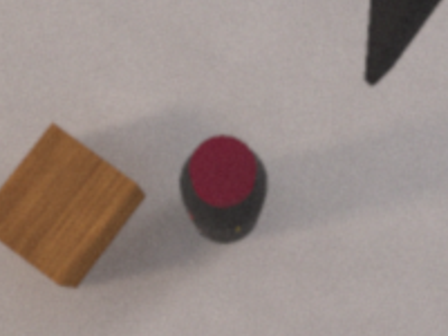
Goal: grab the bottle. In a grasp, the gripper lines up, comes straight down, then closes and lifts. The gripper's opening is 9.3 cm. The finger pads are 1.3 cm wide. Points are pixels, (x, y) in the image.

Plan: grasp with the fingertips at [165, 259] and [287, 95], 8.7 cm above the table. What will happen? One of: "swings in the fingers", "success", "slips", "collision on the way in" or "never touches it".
success
